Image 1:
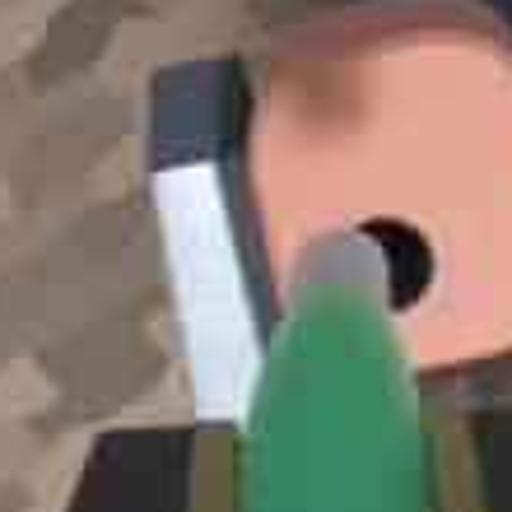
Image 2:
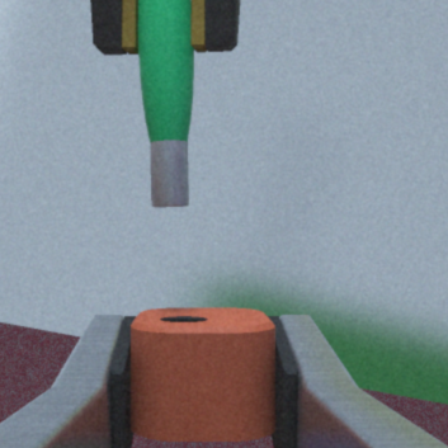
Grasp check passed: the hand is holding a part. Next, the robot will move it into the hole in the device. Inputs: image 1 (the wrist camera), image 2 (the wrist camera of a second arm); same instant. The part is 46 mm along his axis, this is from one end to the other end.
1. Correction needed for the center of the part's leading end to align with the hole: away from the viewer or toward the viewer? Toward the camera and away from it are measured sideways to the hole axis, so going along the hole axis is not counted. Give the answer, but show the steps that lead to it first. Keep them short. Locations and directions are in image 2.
Image 2: tip at [170, 206], hole at [183, 319]
Image 1: tip at [339, 272], hole at [383, 265]
Let g be the gap along the axis, d the offset away from image 2's camera, and s the offset to the right in image 2
s ≈ -2.2 mm
In image 2 it looks 18.4 mm out along the axis: 0.99 g + 0.13 d = 18.4
In image 1 it looks 0.1 mm out along the axis: 0.33 g - 0.94 d - 0.11 s = 0.1
Solving: g = 17.7 mm, d = 6.4 mm
Answer: Toward
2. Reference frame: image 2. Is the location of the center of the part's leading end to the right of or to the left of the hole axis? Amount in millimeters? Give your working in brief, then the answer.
Tip at [170, 206], hole at [183, 319]
Gap along the axis ≈ 17.7 mm
Pushed straight in, it lands at [170, 314]
Its miss has a component of 13.6 px to the left
Scale that way ≈ 6.24 px/mm
Offset = 13.6 / 6.24 = 2.2 mm
Answer: Left, 2.2 mm
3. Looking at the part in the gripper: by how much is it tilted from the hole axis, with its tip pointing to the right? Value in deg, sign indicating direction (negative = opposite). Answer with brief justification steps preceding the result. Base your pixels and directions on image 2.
Tip at [170, 206]
30 mm back along its center line: [165, 30]
If it were straight, that would be at [170, 29]
The difference has a component of 5.1 px to the left
At about 5.88 px/mm, that's 5.1 / 5.88 = 0.9 mm
Its rear end leans asin(0.9 / 30) = 2° that way, so its tip points to the right
Answer: 2
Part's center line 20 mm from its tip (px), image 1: [335, 393]
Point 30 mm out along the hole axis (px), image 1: [403, 432]
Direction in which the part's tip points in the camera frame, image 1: [0.03, -0.13, 0.99]
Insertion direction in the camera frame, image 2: [0.00, 1.00, -0.08]
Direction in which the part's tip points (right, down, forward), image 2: [0.03, 1.00, -0.08]
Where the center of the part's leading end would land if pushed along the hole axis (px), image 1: [335, 191]
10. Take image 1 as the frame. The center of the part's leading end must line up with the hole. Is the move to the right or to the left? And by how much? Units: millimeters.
Right, 3.1 mm
